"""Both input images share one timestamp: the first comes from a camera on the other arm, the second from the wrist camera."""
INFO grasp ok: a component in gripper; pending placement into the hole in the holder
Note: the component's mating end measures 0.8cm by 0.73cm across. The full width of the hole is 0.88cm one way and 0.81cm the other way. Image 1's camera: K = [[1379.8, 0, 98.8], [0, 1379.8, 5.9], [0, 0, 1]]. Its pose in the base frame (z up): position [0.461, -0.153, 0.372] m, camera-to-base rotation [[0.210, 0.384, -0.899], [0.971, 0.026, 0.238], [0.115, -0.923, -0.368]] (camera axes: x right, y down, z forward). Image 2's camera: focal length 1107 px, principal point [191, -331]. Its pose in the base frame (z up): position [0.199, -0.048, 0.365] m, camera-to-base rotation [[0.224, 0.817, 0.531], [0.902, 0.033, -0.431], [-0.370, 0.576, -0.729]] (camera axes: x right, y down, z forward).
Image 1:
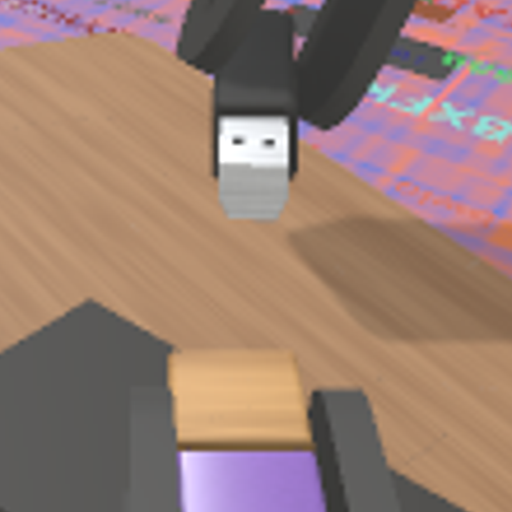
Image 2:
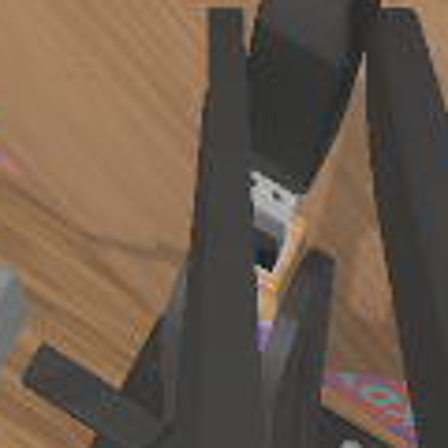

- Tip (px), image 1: [252, 193]
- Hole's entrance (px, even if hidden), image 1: [230, 398]
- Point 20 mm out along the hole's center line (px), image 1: [217, 282]
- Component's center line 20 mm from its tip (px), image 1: [254, 115]
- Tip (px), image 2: [272, 184]
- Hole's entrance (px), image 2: [256, 233]
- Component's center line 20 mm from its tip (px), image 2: [292, 107]
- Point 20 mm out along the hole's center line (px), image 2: [259, 166]
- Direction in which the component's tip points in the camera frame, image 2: [-0.07, 0.75, 0.65]
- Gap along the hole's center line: 29.4 mm
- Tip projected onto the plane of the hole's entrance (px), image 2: [267, 285]
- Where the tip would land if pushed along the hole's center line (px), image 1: [279, 347]
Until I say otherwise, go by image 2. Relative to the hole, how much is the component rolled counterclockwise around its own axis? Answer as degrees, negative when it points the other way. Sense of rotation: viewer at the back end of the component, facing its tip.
-1
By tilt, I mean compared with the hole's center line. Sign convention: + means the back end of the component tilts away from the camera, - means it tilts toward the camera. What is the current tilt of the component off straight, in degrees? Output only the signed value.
-2
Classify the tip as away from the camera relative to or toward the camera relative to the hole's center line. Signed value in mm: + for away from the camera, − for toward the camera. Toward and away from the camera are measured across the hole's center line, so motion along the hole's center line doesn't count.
-7.2
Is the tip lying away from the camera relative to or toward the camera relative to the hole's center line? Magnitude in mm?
7.2 mm toward
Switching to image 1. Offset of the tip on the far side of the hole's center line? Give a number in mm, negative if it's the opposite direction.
-5.1
